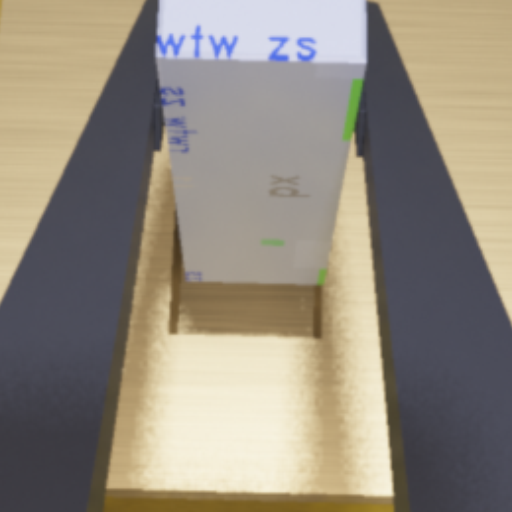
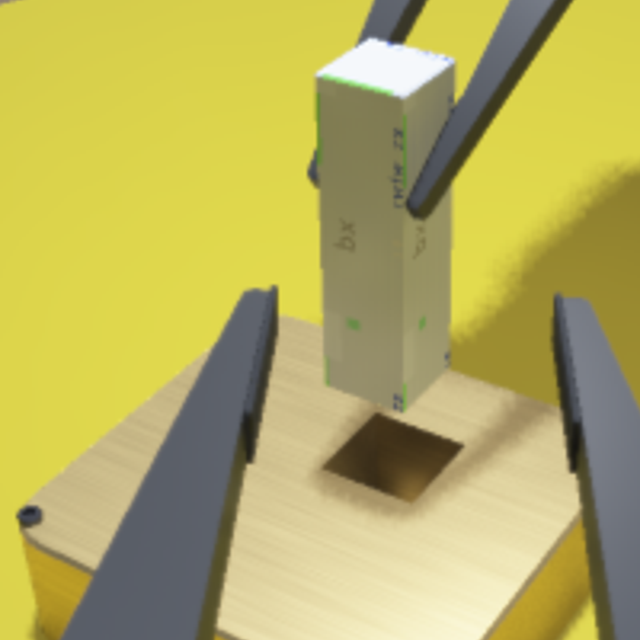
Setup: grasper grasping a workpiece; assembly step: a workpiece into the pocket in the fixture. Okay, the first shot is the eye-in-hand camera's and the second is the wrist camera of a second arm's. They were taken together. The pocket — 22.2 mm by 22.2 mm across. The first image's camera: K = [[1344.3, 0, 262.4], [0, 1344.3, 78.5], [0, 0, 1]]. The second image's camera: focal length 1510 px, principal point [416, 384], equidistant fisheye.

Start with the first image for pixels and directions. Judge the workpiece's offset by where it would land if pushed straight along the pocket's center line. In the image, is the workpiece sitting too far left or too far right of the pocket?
Right
